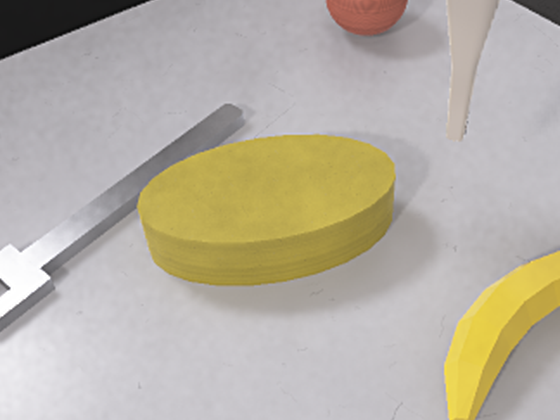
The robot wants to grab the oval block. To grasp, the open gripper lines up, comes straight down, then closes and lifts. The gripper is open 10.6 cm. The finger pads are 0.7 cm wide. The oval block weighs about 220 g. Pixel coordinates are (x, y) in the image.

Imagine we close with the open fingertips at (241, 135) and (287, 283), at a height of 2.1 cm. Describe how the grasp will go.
It's held firmly, and lifts cleanly.
